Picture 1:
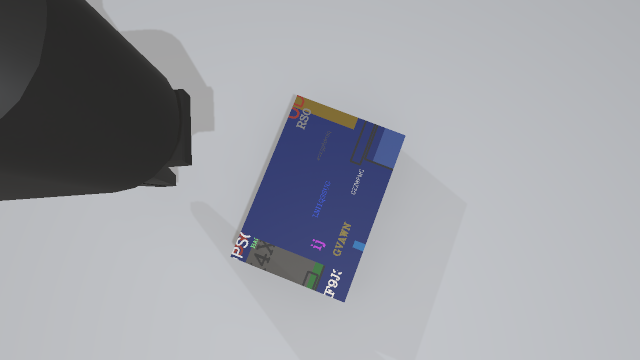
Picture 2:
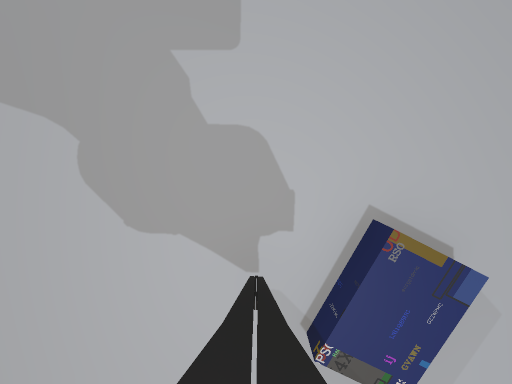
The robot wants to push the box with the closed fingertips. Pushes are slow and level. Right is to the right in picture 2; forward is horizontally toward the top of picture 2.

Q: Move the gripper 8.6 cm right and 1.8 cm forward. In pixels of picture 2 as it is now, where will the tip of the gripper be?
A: (406, 250)

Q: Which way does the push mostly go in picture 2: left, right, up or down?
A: right

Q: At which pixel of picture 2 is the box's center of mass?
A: (387, 308)

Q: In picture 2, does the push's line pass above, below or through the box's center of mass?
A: Above it

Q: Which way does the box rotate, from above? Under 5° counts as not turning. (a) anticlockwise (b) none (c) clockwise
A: c
